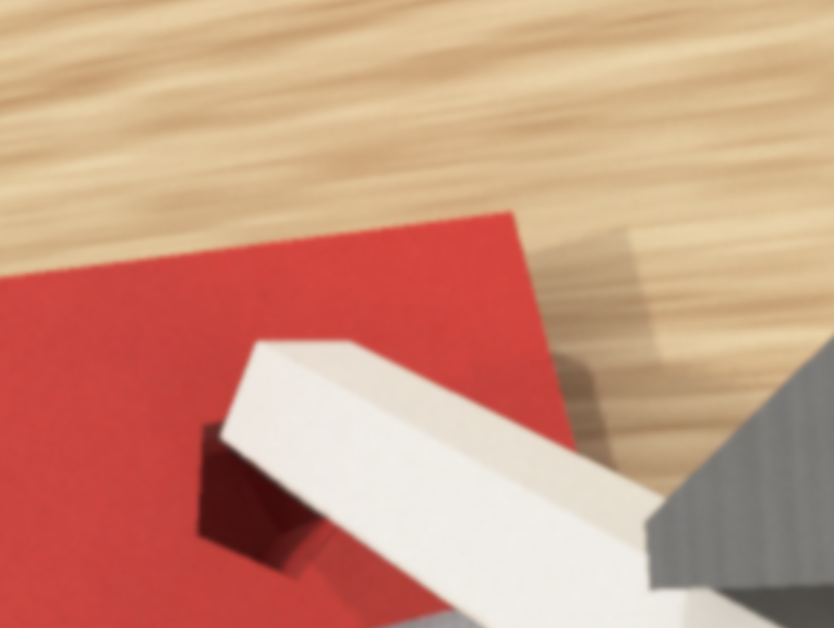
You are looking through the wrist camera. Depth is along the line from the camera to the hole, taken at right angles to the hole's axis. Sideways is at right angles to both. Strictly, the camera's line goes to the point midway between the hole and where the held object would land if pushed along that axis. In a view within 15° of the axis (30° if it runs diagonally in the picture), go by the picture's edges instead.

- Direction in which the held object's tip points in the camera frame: [-0.50, -0.31, 0.81]
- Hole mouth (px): [273, 489]
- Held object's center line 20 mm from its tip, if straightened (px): [403, 341]
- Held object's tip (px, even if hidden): [294, 407]
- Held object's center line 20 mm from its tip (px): [412, 478]
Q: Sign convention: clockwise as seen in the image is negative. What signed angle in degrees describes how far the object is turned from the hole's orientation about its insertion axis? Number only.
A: -9
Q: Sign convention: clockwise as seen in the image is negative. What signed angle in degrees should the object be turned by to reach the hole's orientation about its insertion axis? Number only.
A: 9
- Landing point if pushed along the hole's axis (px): [267, 423]
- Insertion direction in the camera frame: [-0.47, 0.15, 0.87]
